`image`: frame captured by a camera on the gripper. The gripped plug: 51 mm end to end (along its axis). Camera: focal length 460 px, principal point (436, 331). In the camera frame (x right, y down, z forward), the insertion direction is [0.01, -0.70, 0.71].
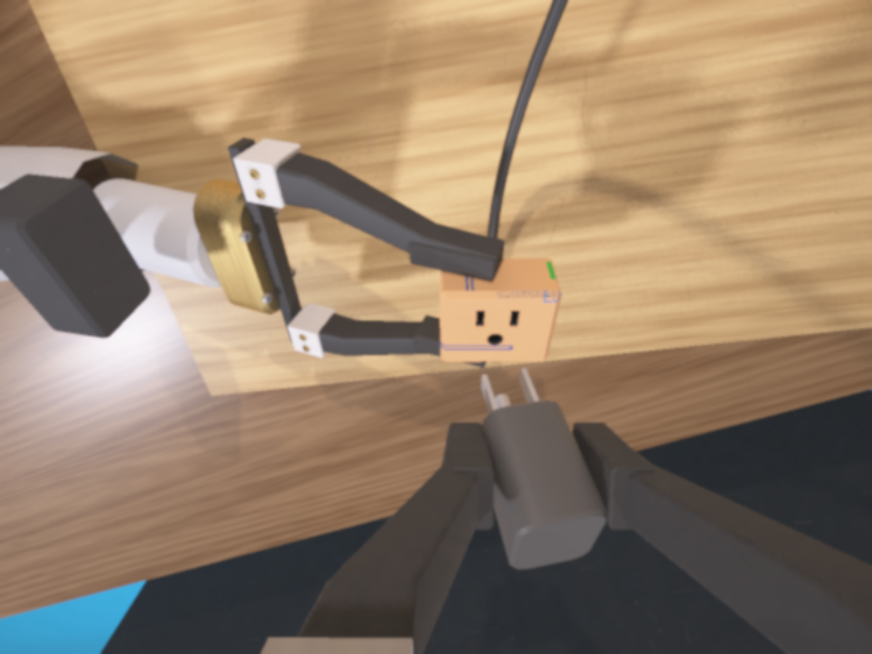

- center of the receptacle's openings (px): (496, 328)
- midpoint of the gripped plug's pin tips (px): (501, 386)
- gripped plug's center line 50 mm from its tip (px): (556, 541)
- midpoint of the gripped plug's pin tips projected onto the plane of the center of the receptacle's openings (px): (494, 322)
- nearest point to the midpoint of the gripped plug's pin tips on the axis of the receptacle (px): (504, 392)

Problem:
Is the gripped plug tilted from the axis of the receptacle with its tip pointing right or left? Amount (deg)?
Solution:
left, 10°

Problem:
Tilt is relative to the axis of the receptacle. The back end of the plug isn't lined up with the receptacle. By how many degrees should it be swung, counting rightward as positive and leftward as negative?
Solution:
-10°

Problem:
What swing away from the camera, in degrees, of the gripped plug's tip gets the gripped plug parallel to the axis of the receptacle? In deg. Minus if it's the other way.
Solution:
+2

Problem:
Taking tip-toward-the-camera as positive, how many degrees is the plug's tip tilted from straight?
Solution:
2 degrees

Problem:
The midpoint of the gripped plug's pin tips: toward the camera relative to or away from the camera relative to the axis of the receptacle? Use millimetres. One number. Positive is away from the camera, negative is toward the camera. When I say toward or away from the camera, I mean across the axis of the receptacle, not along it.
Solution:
-3.2

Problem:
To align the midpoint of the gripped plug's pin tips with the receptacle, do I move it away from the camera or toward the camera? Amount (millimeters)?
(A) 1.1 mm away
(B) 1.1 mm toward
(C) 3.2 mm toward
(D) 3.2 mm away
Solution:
D
